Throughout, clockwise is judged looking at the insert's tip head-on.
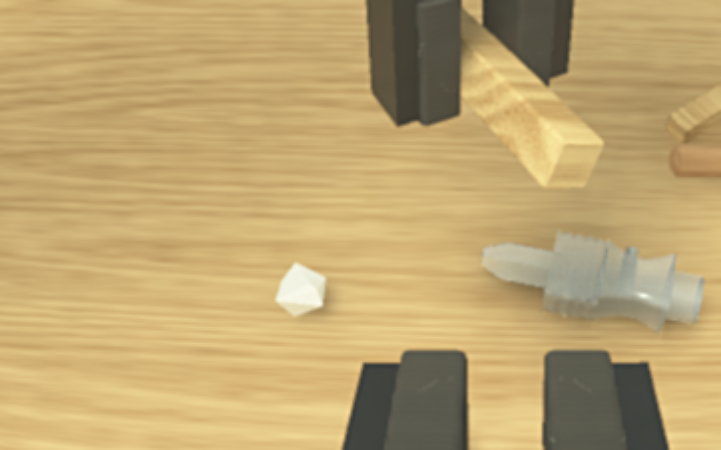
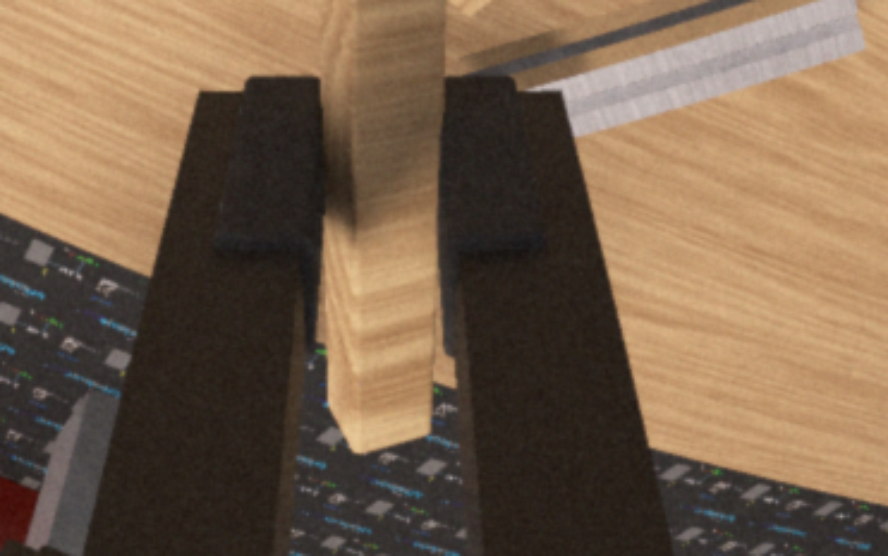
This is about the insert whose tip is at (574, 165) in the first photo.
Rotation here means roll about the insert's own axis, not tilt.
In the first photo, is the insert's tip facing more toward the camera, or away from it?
Toward
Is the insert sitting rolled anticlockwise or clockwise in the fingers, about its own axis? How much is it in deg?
Clockwise, 22.0°
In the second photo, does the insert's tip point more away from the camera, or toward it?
Away
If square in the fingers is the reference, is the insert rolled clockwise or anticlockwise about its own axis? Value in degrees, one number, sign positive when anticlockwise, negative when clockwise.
-22.0
